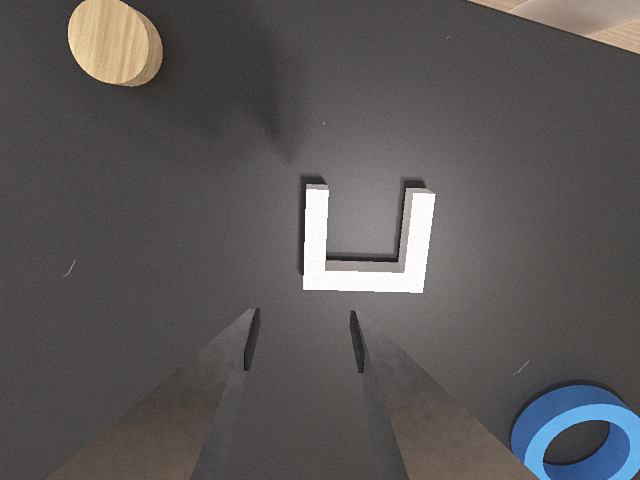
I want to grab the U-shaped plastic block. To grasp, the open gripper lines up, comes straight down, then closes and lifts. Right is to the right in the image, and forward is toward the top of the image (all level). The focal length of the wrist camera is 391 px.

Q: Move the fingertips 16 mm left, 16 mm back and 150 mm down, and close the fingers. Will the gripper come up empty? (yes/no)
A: yes

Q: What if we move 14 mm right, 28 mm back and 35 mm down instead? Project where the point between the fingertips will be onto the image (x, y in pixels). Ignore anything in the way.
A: (335, 332)

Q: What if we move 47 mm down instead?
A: (306, 271)

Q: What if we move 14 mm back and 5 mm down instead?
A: (306, 342)

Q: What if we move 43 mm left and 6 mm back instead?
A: (193, 332)
